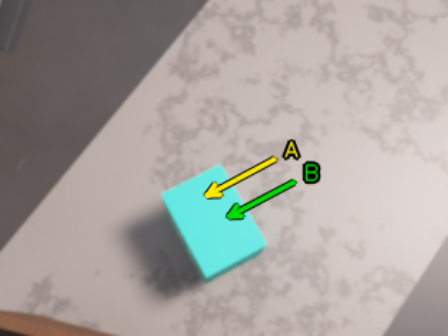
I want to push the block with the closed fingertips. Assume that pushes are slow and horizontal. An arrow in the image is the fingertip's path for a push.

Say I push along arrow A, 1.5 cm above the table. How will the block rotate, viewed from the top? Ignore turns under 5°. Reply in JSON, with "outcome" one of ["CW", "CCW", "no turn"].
{"outcome": "CCW"}
